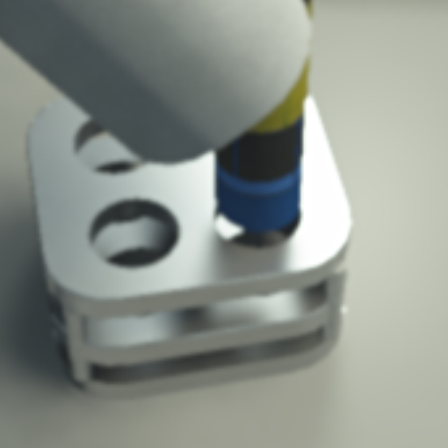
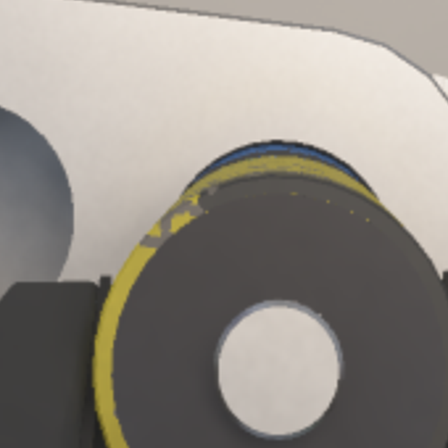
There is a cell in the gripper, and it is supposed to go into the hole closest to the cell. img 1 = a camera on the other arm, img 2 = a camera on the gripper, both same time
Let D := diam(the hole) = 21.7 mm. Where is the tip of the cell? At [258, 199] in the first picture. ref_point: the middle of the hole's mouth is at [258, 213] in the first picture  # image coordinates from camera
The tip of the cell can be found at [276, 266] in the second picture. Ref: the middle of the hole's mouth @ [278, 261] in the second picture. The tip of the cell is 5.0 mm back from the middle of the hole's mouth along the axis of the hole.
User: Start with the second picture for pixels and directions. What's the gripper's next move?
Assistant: It's lined up and straight, so slide it straight in.
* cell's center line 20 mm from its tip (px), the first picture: [259, 140]
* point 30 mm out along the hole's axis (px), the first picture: [259, 124]
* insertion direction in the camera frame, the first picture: [0.00, 0.67, 0.74]
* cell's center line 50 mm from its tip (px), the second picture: [277, 328]
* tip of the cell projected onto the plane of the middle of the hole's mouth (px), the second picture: [276, 262]
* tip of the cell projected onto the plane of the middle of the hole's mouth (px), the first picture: [258, 213]
